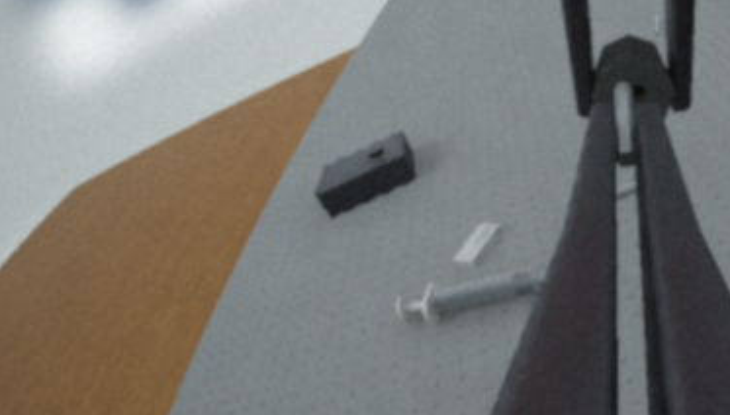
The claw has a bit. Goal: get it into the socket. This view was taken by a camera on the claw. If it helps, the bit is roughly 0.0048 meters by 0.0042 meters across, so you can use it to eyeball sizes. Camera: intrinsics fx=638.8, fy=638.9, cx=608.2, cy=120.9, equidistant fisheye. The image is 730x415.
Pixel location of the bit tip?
[623, 89]
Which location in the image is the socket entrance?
[637, 93]
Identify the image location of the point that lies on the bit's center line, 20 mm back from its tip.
[624, 117]
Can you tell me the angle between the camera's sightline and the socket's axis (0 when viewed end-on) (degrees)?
18.4 degrees
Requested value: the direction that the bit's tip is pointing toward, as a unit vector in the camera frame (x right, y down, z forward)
[0.01, -0.40, 0.92]
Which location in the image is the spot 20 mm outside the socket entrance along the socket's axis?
[642, 118]
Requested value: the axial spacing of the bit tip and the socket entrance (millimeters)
4.0 mm
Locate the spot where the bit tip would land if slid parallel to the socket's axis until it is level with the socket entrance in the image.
[622, 84]
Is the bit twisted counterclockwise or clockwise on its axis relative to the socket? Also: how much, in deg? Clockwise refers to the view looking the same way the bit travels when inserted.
Hard to tell from this view: somewhere between 3.0 degrees clockwise and 25.0 degrees counterclockwise. A closer look or another angle would help.
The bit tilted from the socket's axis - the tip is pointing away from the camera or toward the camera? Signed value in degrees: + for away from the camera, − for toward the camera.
-2.7
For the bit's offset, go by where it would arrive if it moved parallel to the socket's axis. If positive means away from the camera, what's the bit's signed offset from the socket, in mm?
-3.2 mm
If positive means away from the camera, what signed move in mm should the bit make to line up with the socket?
+3.2 mm
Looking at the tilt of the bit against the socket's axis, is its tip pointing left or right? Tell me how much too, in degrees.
right, 1.4 degrees
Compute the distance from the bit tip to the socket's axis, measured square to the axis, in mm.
5.0 mm
